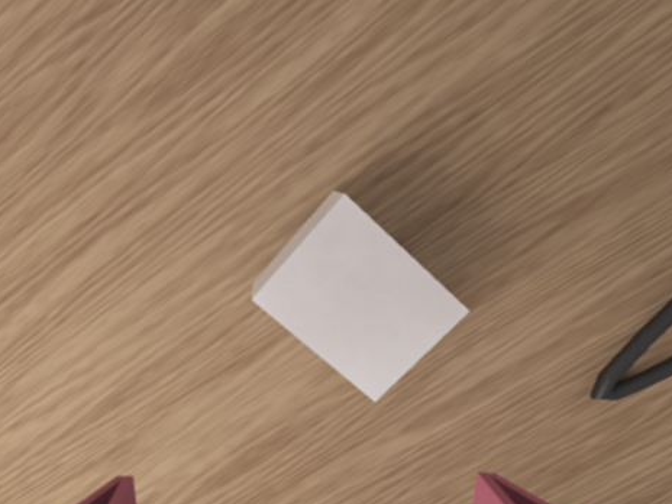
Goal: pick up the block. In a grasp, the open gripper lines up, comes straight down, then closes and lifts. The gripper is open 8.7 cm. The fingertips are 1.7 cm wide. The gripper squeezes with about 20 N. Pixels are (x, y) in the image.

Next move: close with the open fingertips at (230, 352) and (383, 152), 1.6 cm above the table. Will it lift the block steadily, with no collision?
Yes.
